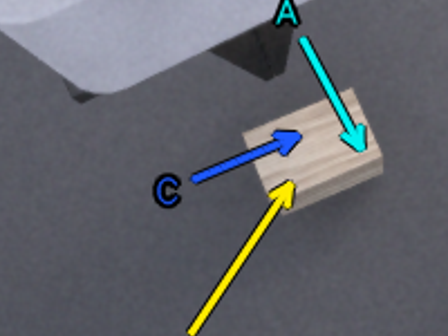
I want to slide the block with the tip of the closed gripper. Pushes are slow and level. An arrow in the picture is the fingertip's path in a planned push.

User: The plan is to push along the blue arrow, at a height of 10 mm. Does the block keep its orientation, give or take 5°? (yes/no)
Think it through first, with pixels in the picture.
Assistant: The push goes from (194, 179) to (296, 136).
In the picture, it goes mostly right.
The center of mass is at (316, 154).
The push's line passes above the center of mass.
Pushing right, above the center of mass, turns it clockwise.
Answer: no
